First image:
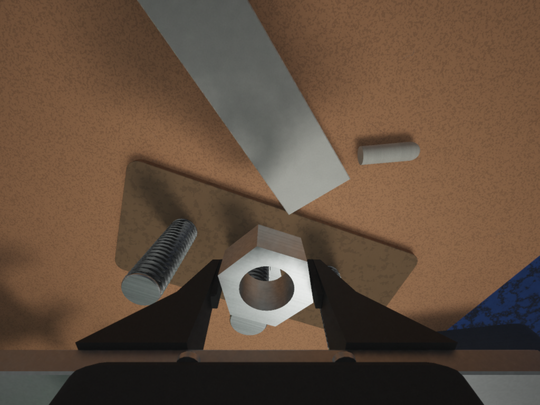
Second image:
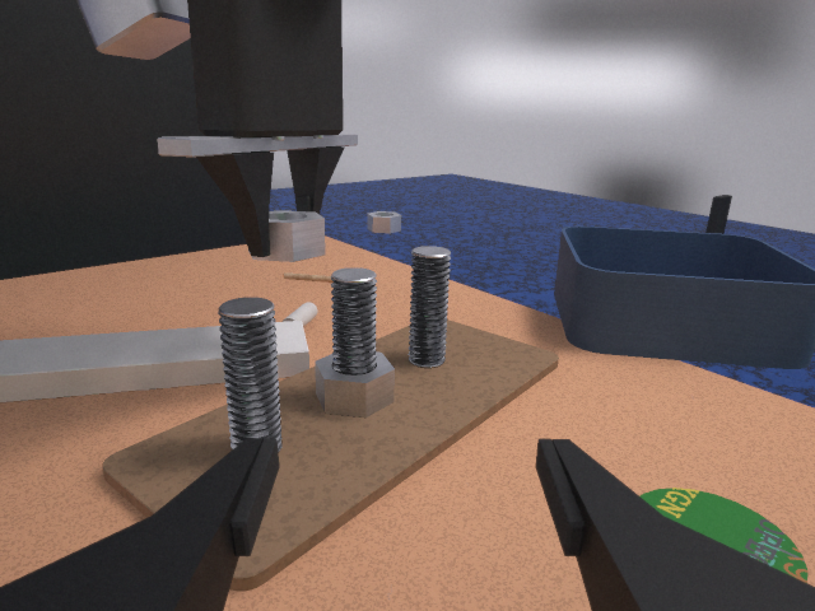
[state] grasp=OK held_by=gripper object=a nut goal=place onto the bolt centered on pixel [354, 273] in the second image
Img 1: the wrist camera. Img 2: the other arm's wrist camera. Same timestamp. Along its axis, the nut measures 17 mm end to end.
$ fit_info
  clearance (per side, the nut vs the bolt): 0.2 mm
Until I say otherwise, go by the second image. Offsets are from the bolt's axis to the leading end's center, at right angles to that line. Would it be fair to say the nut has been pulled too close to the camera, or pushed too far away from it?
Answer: pushed
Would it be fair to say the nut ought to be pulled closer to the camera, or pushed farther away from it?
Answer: pulled
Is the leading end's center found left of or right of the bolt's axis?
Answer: Left
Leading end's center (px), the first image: (266, 261)
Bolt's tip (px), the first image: (248, 322)
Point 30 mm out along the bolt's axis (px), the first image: (240, 387)
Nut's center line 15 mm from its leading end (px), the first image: (266, 285)
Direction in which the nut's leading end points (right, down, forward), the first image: [0.00, -0.37, 0.93]
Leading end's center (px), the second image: (286, 253)
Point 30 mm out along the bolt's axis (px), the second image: (353, 203)
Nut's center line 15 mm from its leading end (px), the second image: (284, 220)
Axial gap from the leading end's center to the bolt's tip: 2.3 mm
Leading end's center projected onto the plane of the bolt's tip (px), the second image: (286, 258)
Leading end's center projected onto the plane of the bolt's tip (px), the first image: (266, 258)
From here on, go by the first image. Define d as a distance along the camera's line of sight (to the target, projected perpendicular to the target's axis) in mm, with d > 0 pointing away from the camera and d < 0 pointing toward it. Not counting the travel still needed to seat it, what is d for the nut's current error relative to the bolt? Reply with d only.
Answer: -39.0
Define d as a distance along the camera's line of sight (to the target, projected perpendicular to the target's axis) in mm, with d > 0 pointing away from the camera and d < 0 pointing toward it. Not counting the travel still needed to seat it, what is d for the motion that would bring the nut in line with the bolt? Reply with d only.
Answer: 39.0
